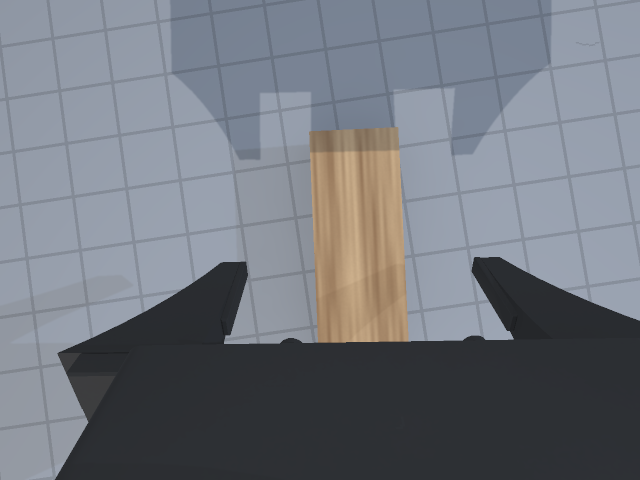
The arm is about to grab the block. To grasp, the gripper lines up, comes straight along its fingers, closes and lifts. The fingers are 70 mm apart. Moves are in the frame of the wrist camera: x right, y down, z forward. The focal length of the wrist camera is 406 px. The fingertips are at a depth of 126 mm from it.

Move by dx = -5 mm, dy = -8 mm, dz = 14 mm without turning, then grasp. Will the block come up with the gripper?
Yes
